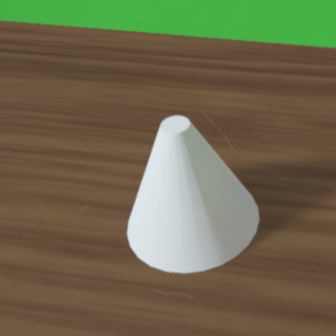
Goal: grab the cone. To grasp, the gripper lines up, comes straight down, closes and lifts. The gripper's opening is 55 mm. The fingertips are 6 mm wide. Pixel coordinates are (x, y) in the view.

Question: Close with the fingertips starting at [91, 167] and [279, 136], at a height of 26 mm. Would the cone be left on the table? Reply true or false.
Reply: false
